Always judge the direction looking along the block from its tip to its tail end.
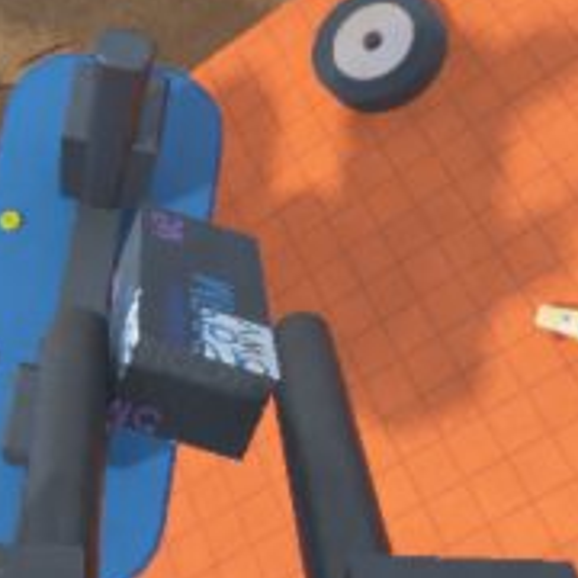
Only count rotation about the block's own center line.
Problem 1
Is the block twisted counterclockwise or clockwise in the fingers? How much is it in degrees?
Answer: counterclockwise, 18 degrees

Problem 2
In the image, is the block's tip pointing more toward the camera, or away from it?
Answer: away
